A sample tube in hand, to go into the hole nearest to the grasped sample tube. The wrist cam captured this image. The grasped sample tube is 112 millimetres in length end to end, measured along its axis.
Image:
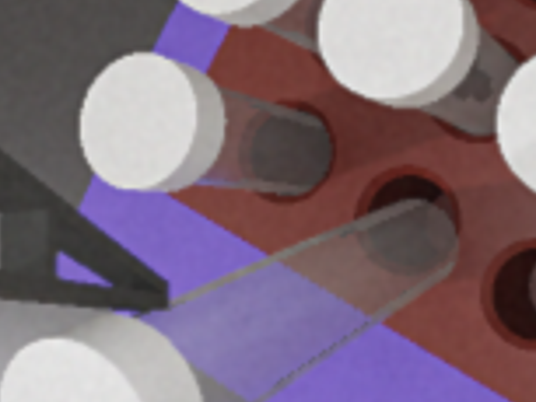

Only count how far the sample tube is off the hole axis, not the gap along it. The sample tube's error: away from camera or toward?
Toward the camera.
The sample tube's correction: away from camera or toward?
Away from the camera.
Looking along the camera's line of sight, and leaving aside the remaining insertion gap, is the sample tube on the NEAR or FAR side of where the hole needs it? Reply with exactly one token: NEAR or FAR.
NEAR
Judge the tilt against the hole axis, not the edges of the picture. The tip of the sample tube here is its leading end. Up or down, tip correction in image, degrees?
Down 11°
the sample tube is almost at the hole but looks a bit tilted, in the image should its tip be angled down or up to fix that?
its tip should be angled down.
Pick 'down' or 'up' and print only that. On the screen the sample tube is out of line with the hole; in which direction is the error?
down
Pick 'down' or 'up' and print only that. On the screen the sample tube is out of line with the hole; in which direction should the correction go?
up
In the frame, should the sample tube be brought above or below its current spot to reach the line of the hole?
Above
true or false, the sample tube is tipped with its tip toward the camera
true
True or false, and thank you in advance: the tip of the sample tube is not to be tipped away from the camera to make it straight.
False
